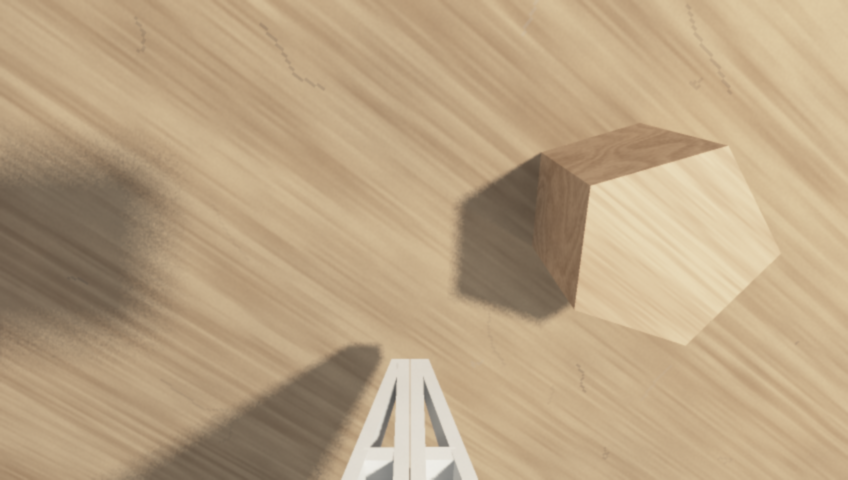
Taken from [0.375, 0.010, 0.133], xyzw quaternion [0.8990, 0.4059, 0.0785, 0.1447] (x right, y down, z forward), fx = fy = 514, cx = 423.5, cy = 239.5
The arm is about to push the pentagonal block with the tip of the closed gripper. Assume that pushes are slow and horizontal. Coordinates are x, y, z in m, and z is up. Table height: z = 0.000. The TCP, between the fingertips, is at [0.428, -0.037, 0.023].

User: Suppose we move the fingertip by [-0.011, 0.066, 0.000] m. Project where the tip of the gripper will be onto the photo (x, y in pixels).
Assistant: [603, 159]

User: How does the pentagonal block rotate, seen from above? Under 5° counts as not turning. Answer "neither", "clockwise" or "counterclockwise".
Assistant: clockwise
